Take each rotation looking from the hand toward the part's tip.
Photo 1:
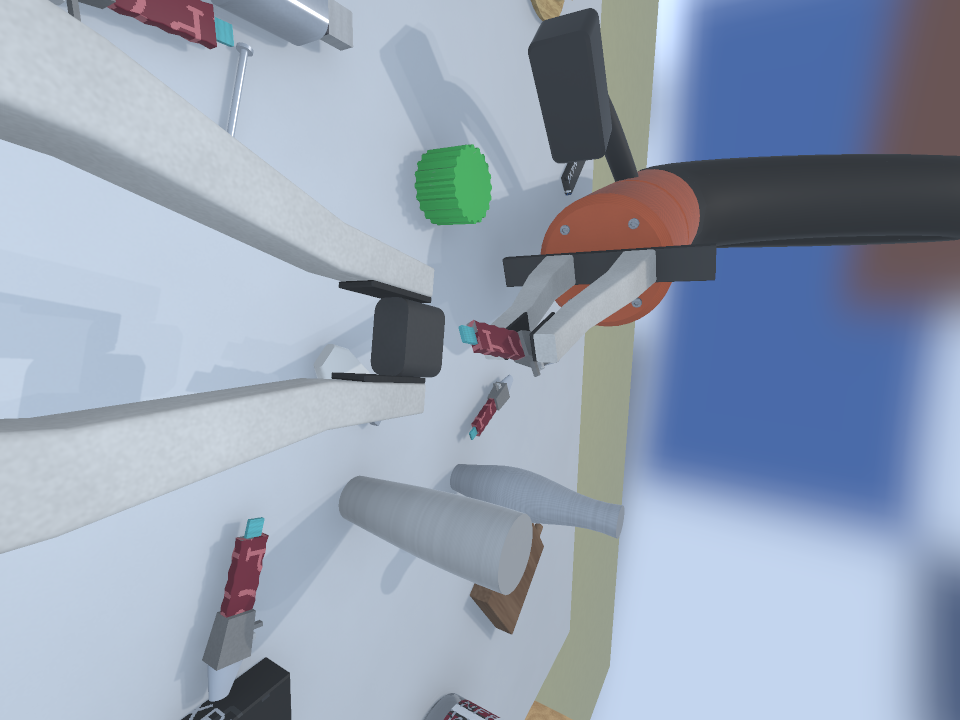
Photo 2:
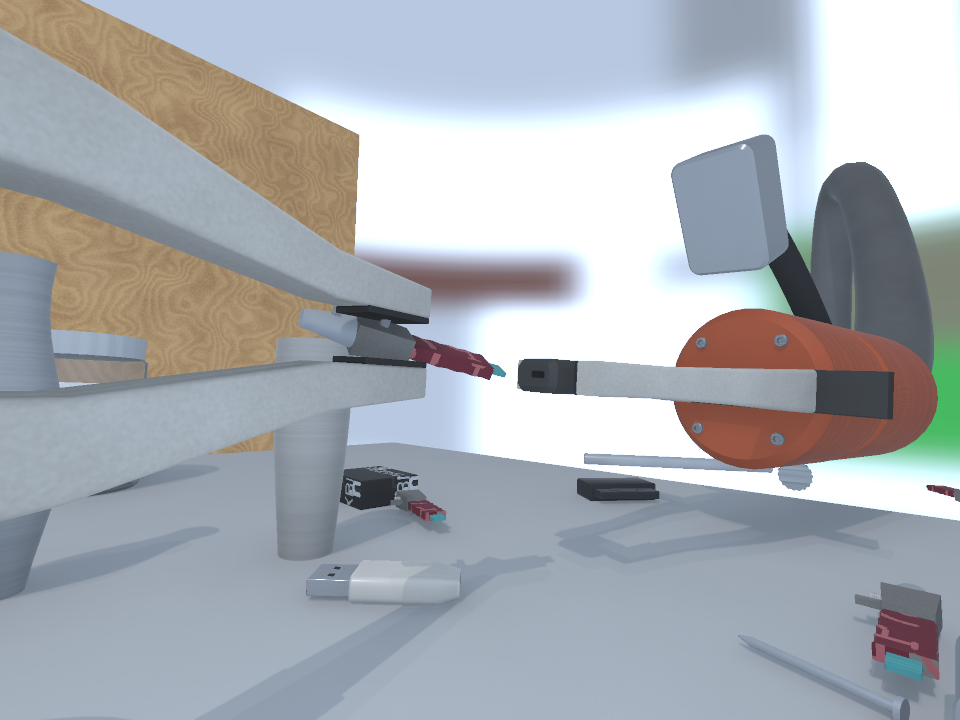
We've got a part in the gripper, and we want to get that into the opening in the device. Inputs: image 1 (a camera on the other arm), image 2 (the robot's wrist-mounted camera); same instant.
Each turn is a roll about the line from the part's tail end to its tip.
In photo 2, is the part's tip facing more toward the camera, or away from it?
away
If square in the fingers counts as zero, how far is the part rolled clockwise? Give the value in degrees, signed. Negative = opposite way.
25.1
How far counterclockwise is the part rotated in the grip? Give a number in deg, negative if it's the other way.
-25.1
